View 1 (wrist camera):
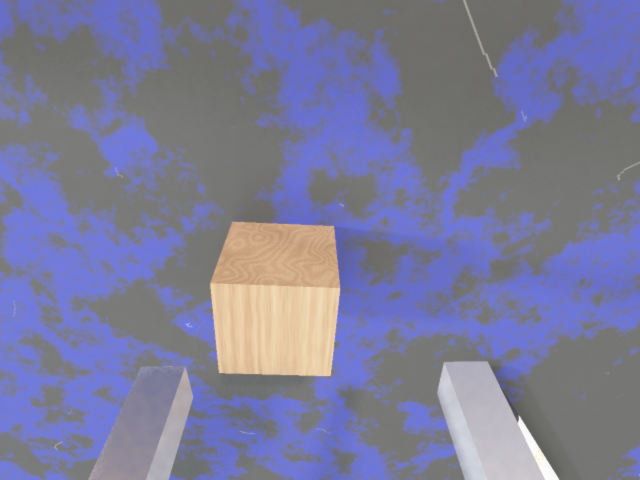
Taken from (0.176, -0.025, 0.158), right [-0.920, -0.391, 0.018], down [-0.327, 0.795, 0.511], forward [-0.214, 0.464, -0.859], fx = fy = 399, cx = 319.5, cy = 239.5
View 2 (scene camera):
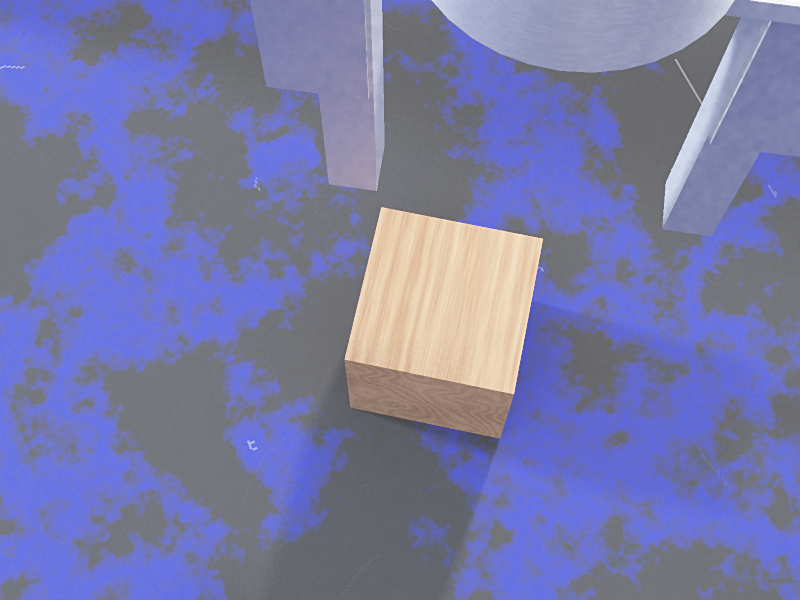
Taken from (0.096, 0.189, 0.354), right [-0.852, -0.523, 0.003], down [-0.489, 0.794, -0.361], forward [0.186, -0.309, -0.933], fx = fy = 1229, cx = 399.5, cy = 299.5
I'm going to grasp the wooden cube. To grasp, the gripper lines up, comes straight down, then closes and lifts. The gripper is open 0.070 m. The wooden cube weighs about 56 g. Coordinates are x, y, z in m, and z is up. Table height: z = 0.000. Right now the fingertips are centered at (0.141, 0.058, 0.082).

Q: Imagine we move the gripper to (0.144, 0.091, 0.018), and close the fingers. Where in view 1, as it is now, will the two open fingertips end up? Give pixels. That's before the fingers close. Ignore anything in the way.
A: (200, 310) and (355, 308)

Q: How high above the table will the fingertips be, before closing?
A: 0.018 m

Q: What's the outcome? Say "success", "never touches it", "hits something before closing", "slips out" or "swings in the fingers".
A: success

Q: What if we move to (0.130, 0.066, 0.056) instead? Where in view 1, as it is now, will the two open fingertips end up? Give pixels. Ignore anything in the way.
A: (232, 343) and (432, 340)
